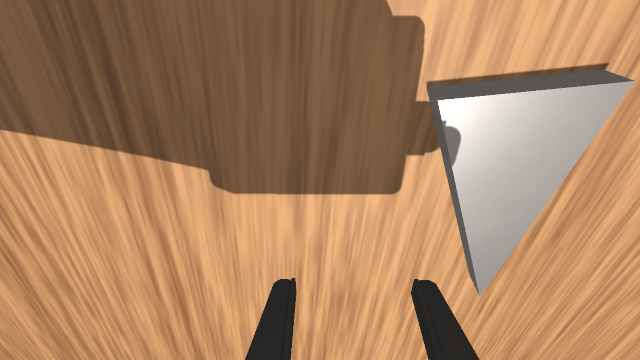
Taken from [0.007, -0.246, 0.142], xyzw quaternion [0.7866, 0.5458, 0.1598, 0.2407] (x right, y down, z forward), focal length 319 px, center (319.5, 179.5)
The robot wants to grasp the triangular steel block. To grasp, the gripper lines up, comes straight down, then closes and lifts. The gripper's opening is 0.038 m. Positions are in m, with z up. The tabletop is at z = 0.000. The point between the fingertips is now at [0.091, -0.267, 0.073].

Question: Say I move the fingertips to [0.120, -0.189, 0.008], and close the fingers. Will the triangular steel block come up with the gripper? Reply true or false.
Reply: false

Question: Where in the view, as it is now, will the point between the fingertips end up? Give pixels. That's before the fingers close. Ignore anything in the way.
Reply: [510, 175]

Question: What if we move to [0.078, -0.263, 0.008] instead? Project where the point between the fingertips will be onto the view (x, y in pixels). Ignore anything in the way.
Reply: [342, 152]

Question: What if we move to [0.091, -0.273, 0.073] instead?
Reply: [336, 289]
